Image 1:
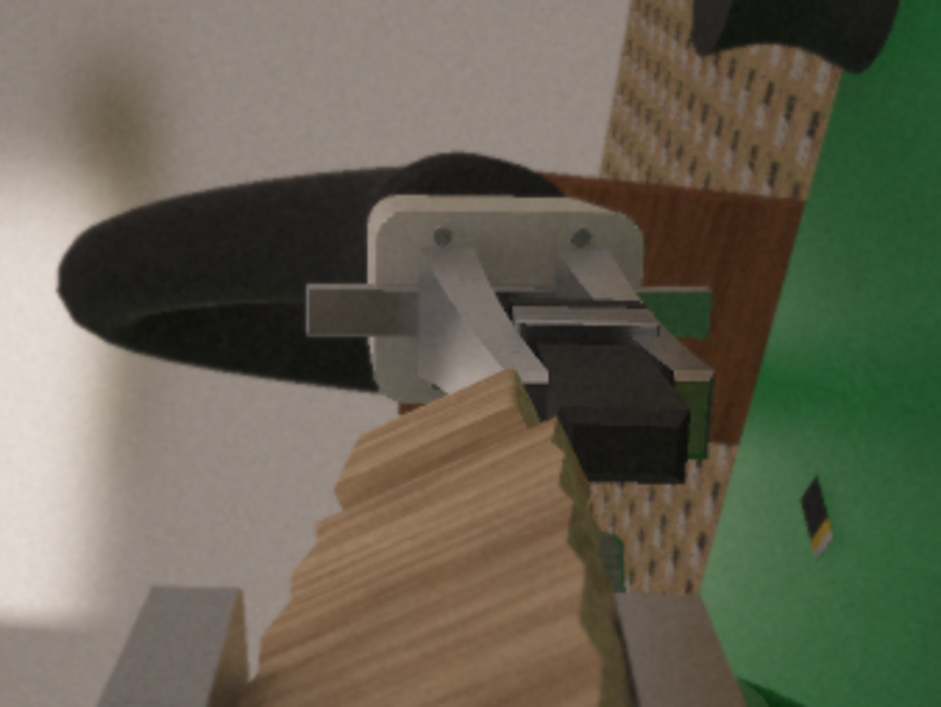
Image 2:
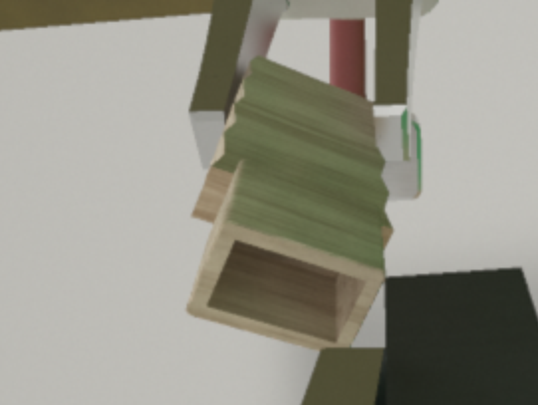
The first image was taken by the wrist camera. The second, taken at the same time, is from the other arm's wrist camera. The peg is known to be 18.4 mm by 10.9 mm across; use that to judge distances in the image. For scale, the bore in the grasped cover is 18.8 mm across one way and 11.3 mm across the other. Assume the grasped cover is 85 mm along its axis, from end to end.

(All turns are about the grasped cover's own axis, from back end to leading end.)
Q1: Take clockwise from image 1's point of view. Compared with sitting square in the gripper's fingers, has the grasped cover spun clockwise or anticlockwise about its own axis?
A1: Anticlockwise

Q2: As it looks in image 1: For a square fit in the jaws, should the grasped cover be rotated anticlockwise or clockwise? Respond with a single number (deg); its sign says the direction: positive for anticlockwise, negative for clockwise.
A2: -27

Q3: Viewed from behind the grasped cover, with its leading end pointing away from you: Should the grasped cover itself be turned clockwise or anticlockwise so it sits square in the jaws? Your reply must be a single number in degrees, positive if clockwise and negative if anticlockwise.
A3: 27

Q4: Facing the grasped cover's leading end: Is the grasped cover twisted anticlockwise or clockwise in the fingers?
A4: Clockwise
